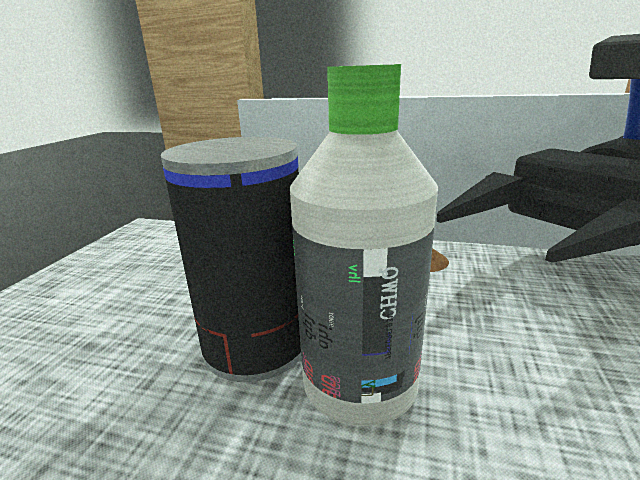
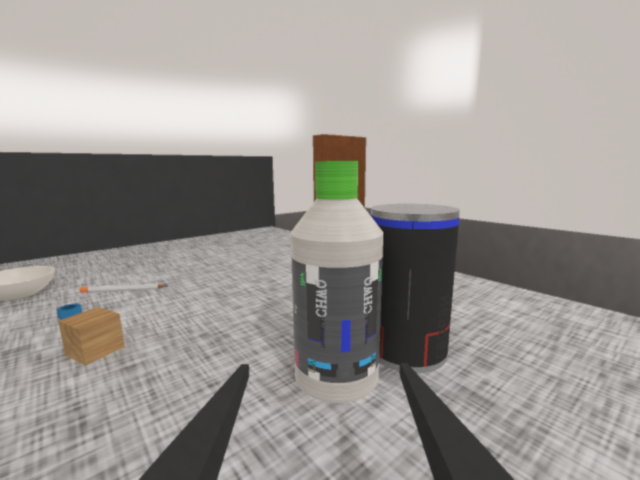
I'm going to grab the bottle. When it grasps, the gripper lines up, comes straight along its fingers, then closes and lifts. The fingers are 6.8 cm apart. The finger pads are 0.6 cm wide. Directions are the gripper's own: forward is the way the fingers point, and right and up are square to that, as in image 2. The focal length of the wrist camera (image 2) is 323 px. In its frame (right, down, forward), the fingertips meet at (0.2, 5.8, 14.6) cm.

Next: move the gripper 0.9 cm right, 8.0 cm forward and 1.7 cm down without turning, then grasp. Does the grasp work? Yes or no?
Yes

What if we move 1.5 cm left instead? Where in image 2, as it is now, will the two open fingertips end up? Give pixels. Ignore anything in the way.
(216, 368) and (366, 368)

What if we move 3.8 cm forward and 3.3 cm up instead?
(261, 272) and (385, 272)

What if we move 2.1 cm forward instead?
(258, 343) and (389, 342)

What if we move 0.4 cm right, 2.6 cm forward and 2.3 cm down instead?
(270, 377) and (394, 377)
